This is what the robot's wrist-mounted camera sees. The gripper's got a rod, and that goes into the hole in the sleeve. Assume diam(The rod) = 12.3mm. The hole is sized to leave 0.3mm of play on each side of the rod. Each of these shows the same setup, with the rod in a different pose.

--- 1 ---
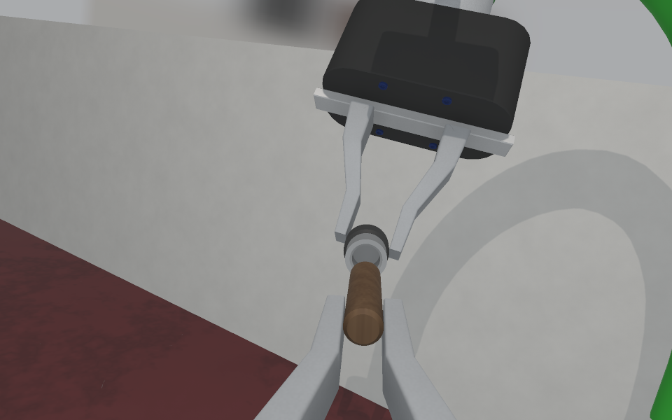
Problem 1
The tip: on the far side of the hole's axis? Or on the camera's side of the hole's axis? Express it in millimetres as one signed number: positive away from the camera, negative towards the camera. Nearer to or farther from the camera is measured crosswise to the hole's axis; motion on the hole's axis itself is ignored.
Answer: 0.0

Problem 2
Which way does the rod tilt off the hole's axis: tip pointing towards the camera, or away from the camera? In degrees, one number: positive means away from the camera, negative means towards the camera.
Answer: 0
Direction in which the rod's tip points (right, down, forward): [0.09, -0.20, 0.98]

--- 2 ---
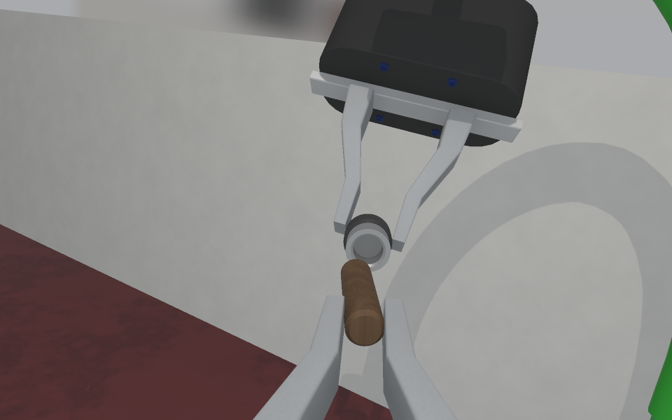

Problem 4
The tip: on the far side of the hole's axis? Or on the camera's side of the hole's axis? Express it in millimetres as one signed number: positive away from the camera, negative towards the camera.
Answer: +6.5

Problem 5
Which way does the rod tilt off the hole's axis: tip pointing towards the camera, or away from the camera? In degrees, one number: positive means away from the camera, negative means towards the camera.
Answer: -1
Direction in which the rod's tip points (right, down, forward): [-0.01, -0.23, 0.97]

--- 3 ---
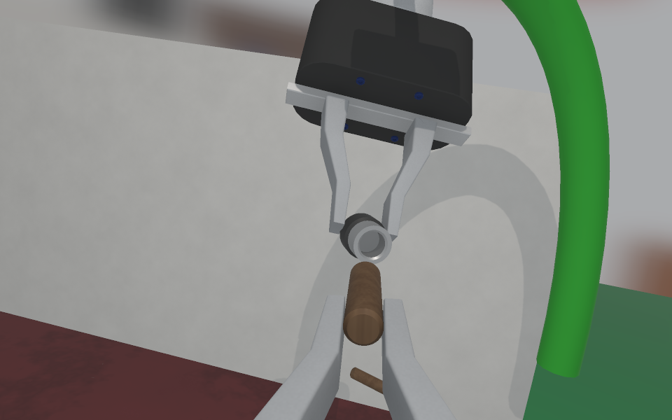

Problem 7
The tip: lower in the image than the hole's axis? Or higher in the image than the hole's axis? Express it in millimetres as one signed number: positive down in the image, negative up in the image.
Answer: +4.2

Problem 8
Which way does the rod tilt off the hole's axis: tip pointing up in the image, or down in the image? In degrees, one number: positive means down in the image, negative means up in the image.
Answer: 0
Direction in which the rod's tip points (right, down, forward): [0.09, -0.20, 0.98]
